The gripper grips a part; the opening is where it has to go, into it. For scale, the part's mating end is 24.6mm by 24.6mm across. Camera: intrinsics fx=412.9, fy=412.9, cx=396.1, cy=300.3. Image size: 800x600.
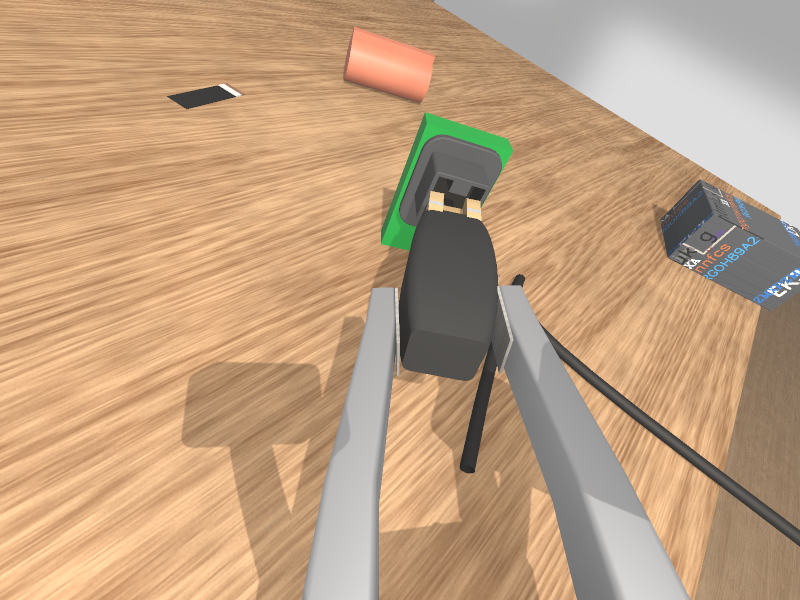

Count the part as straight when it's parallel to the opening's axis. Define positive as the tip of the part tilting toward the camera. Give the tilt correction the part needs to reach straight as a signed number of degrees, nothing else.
5
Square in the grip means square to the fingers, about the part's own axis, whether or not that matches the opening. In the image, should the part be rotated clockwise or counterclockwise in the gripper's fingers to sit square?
counterclockwise
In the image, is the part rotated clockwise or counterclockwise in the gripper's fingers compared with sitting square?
clockwise
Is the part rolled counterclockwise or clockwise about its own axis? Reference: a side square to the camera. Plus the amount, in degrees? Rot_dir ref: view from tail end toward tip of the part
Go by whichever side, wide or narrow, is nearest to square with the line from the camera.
Clockwise, 12 degrees
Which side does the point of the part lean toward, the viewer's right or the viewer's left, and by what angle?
The viewer's right, 7°
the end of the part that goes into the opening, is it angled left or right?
right
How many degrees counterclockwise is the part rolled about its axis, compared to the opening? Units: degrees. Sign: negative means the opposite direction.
9
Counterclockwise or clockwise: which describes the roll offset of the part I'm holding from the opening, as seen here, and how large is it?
Counterclockwise, 9°.
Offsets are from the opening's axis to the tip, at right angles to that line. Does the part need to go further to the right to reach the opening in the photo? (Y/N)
Y
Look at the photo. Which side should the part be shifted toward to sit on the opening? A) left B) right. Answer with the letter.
B
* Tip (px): [449, 216]
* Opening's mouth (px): [452, 204]
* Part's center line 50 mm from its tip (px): [446, 281]
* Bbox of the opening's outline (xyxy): [421, 177, 484, 227]
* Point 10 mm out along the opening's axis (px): [454, 215]
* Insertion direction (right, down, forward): [-0.03, -0.74, 0.67]
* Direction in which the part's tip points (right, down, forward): [0.11, -0.70, 0.71]
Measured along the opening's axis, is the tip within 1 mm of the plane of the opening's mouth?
No
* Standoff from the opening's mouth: 0.0110 m
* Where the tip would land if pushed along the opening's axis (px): [446, 203]
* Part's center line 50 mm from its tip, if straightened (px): [462, 286]
